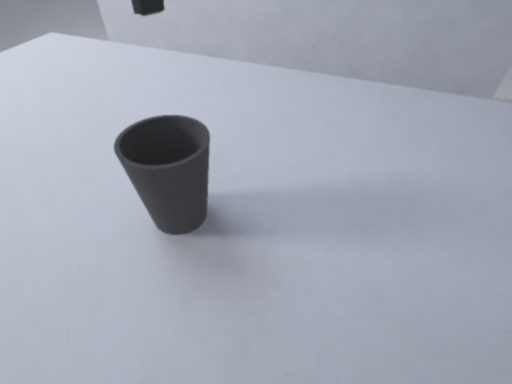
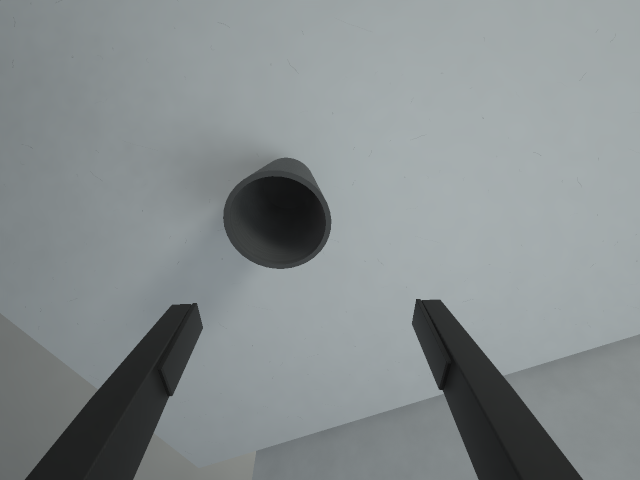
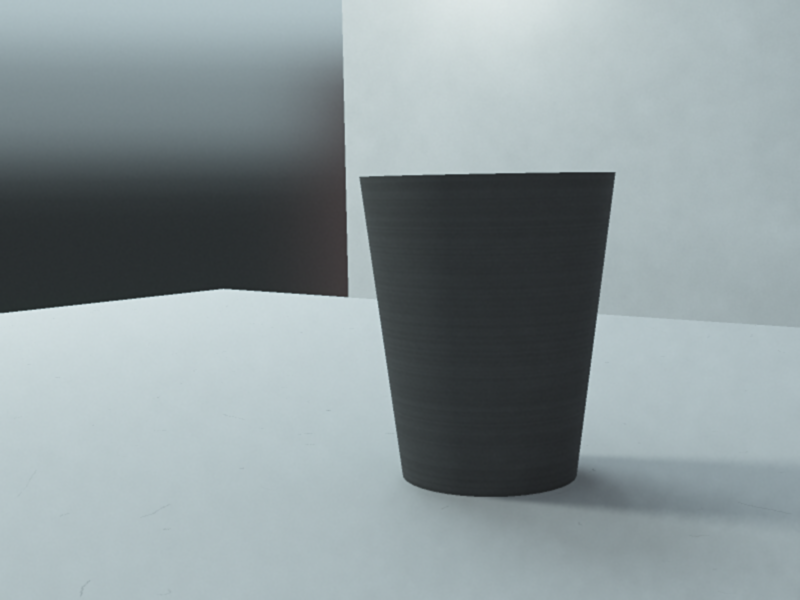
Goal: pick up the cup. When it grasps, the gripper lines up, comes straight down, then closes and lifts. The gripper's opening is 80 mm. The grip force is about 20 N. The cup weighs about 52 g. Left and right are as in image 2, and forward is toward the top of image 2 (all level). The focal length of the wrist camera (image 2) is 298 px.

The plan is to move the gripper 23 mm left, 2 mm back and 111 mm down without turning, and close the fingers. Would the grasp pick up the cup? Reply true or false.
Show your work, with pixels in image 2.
Open fingertips: (220, 210) and (334, 208)
Their height above the table: 60 mm
Way in: clear.
The fingers overlap it by 22 mm from their tips.
Width at the pads: 68 mm
Once gripped, the pads press on it head-on.
Weight: about 52 g
Center of mass: (283, 200), 2 mm horizontally from the middle of where it's gripped
The pads can hold that.
Answer: true

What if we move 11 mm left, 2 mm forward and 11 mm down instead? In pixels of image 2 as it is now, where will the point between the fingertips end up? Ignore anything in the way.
(279, 291)

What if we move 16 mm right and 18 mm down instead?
(346, 284)

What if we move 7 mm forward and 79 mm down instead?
(309, 214)
